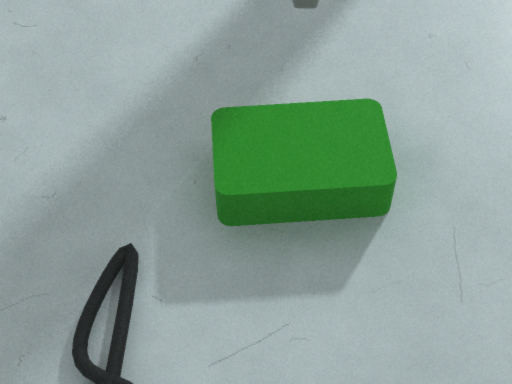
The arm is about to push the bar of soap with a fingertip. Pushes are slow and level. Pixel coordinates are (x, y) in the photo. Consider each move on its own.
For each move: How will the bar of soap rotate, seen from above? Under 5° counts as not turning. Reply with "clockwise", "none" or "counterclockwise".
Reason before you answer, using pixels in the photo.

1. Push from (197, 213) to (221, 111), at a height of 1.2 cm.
Center of mass: (300, 161)
Looking along the push, its line passes 4.1 cm left of the center of mass.
Pushing on the left turns it clockwise.
Answer: clockwise

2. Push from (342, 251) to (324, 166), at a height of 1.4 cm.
Center of mass: (300, 161)
Looking along the push, its line passes 1.0 cm right of the center of mass.
Pushing on the right turns it counterclockwise.
Answer: counterclockwise

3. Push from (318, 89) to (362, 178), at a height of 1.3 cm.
Center of mass: (300, 161)
Looking along the push, its line passes 2.2 cm left of the center of mass.
Pushing on the left turns it clockwise.
Answer: clockwise

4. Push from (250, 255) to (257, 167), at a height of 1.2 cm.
Center of mass: (300, 161)
Looking along the push, its line passes 1.9 cm left of the center of mass.
Pushing on the left turns it clockwise.
Answer: clockwise

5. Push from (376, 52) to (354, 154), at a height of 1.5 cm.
Center of mass: (300, 161)
Looking along the push, its line passes 2.4 cm left of the center of mass.
Pushing on the left turns it clockwise.
Answer: clockwise
